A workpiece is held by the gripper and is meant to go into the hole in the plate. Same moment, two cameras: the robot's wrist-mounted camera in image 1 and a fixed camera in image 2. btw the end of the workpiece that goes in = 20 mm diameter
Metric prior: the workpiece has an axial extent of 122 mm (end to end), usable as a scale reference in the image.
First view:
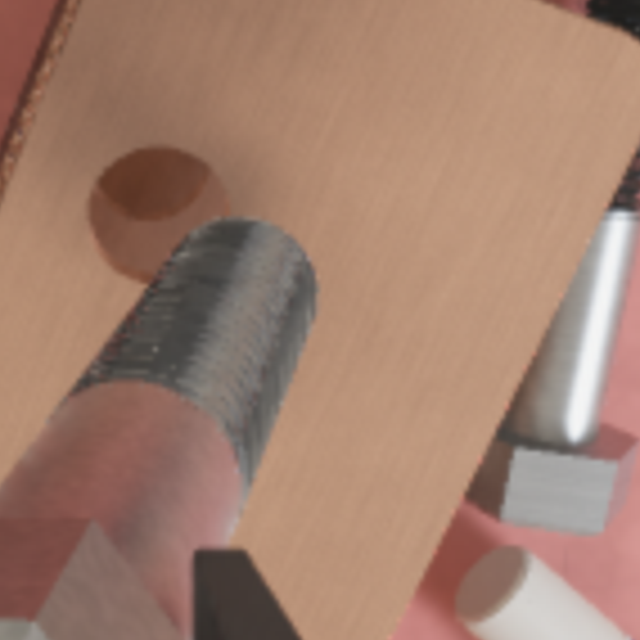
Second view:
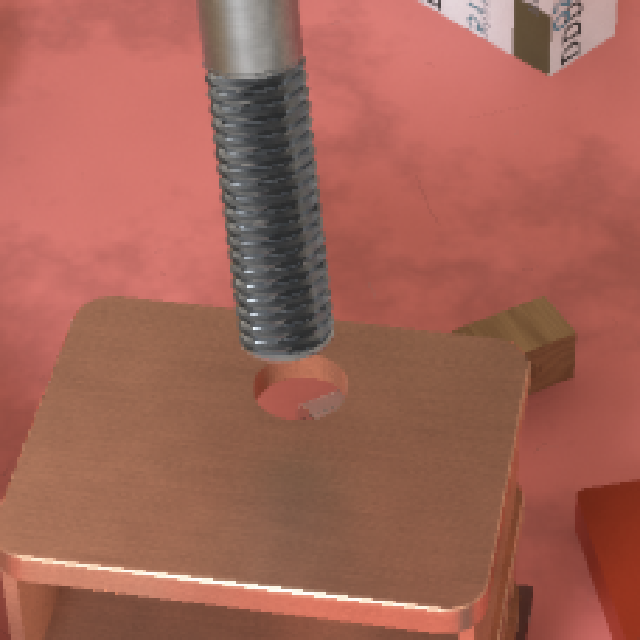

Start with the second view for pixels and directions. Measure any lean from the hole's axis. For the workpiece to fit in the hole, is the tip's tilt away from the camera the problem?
No
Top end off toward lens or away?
away
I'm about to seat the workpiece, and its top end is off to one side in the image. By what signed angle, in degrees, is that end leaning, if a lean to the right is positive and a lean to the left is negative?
-4°
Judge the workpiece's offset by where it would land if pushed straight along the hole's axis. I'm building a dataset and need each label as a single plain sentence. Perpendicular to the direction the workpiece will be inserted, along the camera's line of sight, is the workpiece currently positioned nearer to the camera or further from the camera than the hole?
It is positioned nearer to the camera.
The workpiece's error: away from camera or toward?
Toward the camera.
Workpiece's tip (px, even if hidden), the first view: (242, 286)
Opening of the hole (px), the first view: (158, 216)
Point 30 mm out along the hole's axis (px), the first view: (167, 270)
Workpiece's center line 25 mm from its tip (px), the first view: (208, 348)
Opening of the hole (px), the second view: (300, 386)
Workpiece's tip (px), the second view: (287, 339)
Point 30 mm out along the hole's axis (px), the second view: (296, 281)
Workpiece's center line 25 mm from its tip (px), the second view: (274, 231)
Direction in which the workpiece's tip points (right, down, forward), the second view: [0.08, 0.88, 0.47]
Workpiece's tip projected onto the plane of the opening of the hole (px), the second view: (291, 421)
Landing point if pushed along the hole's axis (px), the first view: (227, 243)
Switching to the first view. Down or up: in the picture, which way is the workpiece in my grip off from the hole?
down
